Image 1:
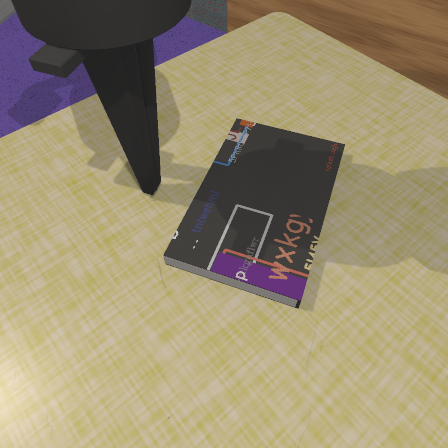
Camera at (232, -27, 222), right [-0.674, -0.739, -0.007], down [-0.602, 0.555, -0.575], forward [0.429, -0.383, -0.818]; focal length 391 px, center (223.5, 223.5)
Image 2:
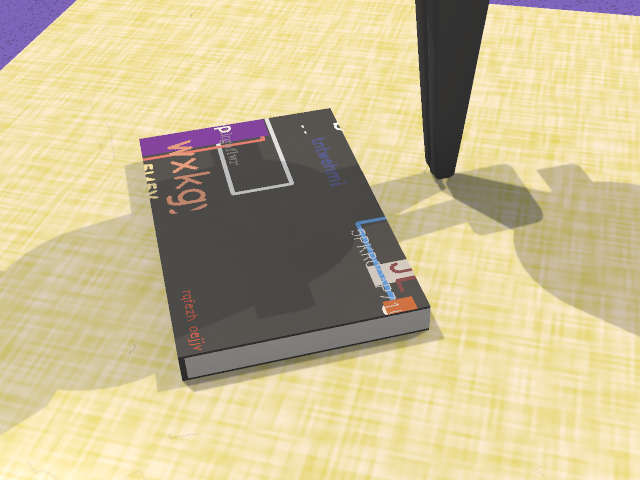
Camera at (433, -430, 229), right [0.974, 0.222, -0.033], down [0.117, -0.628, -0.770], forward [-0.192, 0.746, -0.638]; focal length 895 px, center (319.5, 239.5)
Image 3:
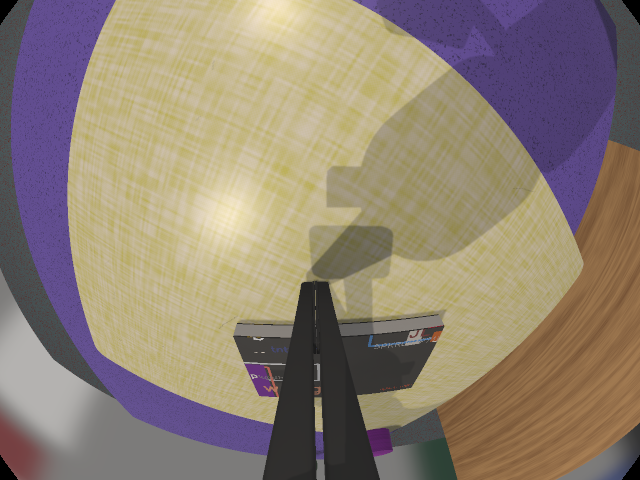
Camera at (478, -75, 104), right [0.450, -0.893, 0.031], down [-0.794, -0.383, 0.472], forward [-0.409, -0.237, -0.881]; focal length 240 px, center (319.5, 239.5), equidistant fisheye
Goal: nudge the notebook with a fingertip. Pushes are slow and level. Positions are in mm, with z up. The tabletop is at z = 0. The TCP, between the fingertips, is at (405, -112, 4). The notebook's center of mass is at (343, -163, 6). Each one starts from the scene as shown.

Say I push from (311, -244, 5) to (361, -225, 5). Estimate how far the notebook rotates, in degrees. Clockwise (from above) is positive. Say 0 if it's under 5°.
-20

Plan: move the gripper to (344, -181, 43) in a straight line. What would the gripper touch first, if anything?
Nothing

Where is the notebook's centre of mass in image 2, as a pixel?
(267, 223)

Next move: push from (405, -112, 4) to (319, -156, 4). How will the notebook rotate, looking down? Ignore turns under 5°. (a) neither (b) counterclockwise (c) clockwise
b

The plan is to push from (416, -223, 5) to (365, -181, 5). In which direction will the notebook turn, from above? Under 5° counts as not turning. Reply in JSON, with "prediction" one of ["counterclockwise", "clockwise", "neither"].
{"prediction": "neither"}

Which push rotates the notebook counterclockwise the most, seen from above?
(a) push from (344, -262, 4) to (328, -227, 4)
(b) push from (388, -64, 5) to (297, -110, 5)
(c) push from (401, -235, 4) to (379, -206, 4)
(b)

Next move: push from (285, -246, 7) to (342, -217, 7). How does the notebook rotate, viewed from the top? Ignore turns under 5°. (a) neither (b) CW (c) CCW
c

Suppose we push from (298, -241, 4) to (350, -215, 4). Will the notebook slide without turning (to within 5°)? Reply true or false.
false

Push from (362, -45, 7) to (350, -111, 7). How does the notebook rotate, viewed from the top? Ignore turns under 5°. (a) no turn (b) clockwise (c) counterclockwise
c
